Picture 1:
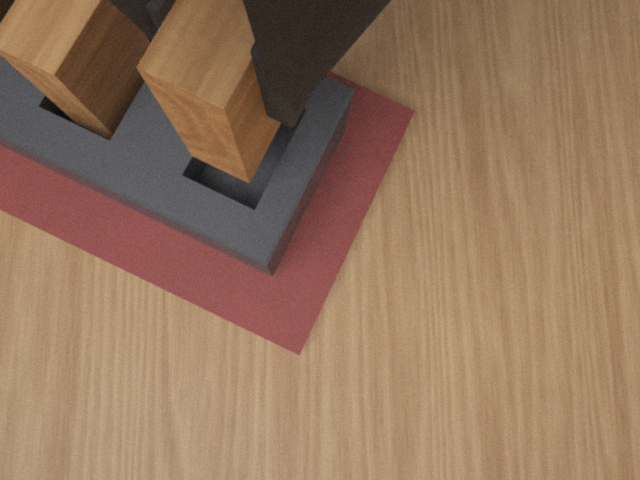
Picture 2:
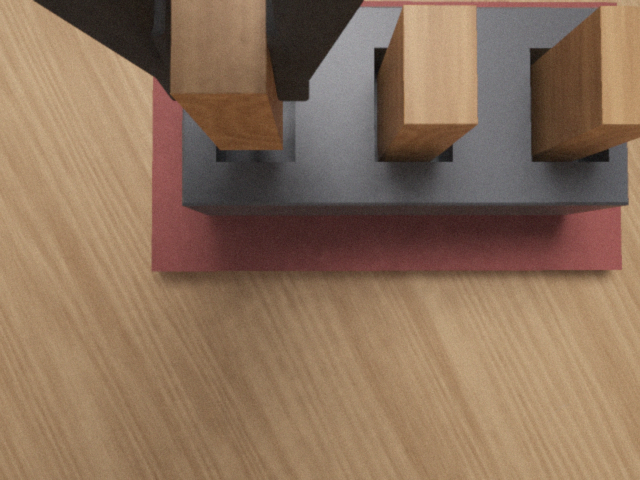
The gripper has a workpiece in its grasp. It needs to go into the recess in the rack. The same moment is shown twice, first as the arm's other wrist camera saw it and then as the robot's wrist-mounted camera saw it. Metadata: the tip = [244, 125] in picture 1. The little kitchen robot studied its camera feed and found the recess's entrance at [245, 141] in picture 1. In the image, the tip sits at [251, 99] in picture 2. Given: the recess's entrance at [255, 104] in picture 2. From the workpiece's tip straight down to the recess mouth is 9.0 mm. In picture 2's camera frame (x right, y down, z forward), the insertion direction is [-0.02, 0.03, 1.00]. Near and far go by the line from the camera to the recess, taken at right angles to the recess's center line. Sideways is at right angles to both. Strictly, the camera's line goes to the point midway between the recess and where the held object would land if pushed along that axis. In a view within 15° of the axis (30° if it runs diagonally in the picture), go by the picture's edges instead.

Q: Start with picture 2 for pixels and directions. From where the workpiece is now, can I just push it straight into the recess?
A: Yes. It's lined up and straight, so push it straight in.
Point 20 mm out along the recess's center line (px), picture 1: [237, 112]
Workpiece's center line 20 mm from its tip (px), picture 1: [235, 91]
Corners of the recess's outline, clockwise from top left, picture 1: [236, 76], [306, 109], [254, 210], [181, 175]
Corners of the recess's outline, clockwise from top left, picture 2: [216, 46], [295, 47], [295, 162], [216, 162]
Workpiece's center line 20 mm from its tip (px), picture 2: [240, 71]
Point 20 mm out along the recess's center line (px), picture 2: [246, 79]
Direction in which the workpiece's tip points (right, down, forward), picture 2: [-0.01, 0.03, 1.00]
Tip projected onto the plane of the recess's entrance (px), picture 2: [255, 109]
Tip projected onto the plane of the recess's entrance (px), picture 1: [247, 137]
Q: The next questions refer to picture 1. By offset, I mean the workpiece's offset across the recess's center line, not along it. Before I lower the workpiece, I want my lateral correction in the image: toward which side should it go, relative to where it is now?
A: The left.
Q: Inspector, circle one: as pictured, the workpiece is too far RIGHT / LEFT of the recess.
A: Right
